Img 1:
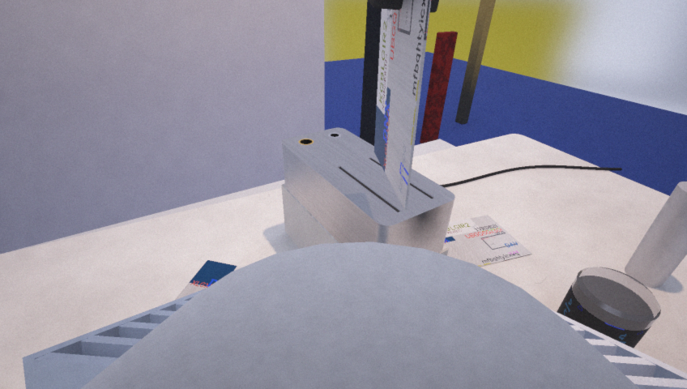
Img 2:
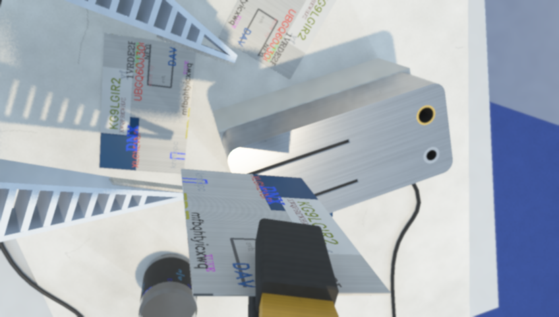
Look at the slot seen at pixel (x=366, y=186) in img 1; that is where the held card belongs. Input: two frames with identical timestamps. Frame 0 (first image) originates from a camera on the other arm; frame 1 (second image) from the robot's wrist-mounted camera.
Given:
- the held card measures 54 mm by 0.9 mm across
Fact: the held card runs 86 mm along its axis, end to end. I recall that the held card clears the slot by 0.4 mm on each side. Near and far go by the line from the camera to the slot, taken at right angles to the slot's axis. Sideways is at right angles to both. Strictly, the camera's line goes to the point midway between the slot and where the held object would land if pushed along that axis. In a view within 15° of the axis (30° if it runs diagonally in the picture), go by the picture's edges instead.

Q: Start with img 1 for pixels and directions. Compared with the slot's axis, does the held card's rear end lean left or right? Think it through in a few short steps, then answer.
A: Tip at (387, 176)
50 mm back along its center line: (397, 55)
If it were straight, that would be at (401, 56)
The difference has a component of 3.7 px left
At about 2.78 px/mm, that's 3.7 / 2.78 = 1.3 mm
Its rear end leans asin(1.3 / 50) = 1° that way, so its tip points right
=> Left
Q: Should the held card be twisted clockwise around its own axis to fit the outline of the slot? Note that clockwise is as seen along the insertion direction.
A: No
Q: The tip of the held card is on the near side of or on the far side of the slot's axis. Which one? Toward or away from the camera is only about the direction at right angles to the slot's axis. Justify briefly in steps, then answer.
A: Img 1: tip at (387, 176), slot at (366, 186)
Img 2: tip at (243, 174), slot at (299, 158)
Let g be the gap along the axis, d the offset away from img 1's camera, and s the offset to the right in img 1
s ≈ 10.1 mm
In img 1 it looks 5.0 mm out along the axis: 0.86 g + 0.51 d - 0.02 s = 5.0
In img 2 it looks -8.6 mm out along the axis: 0.42 g + 0.78 d + 0.46 s = -8.6
Solving: g = 23.7 mm, d = -29.7 mm
=> Near side
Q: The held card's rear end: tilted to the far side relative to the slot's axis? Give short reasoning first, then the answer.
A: If it were straight, the held card would be seen about 61° from end-on
It's seen about 63° from end-on
Its rear end leans 63 - 61 = 2° to the far side, so its tip points to the near side
=> Yes
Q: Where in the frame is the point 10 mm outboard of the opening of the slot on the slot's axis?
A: (367, 170)
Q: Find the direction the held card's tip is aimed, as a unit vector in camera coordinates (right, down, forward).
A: [0.00, 0.86, 0.51]
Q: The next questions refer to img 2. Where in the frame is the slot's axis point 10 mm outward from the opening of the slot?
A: (304, 165)
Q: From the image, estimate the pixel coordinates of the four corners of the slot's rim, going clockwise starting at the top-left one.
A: (248, 173), (347, 140), (348, 143), (249, 176)
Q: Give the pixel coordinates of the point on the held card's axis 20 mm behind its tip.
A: (251, 192)
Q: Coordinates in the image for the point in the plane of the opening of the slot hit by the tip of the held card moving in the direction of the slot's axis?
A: (237, 155)
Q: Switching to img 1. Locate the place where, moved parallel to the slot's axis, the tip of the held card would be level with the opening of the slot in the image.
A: (383, 220)
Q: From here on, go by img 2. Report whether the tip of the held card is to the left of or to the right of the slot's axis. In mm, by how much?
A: 26.7 mm left
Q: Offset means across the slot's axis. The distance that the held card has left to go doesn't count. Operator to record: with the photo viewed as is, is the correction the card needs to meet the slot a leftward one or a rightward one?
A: Rightward
